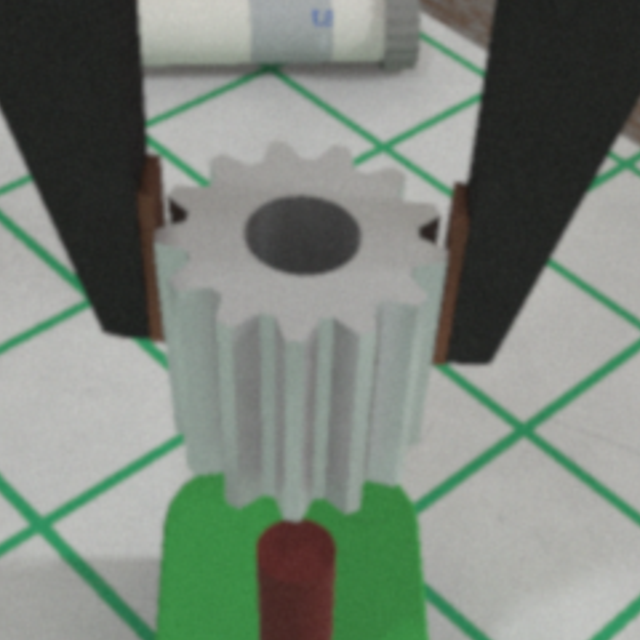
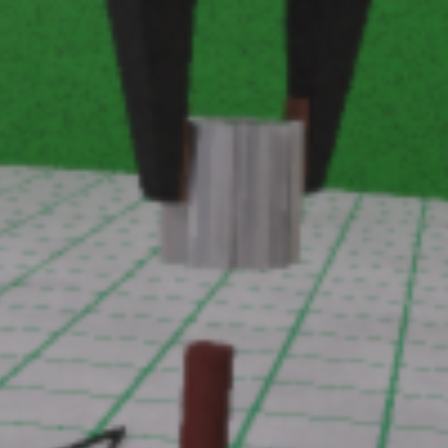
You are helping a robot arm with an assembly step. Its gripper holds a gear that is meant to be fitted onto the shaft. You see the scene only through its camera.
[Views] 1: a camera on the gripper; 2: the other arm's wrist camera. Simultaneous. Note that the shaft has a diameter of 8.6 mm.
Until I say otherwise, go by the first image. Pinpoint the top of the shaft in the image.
(296, 549)

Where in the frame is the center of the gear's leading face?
(298, 421)

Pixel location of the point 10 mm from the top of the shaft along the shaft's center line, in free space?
(296, 491)

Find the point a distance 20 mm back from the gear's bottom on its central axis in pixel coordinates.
(302, 268)

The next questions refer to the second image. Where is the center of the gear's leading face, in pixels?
(229, 260)

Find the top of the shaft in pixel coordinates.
(209, 346)

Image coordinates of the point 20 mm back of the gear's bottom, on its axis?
(232, 142)

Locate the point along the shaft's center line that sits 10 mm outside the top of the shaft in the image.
(213, 290)

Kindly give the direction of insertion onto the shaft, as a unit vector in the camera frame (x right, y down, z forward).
[-0.04, 0.96, 0.29]

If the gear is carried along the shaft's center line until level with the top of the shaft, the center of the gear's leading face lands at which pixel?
(223, 351)

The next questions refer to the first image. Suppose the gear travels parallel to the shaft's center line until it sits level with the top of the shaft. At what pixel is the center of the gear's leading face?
(298, 520)

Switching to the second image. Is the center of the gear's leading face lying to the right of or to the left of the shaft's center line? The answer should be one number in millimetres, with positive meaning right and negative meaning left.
2.4

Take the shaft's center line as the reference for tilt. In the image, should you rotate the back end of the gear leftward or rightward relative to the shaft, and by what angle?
Rightward, 2°

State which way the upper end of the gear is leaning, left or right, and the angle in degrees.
Left, 2 degrees

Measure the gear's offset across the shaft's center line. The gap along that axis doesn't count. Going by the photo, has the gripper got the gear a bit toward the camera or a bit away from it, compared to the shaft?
A bit toward the camera, 3.1 mm.

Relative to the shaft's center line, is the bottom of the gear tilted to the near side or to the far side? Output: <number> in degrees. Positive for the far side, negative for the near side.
-1

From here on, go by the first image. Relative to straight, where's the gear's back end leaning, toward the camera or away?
It's leaning toward the camera.
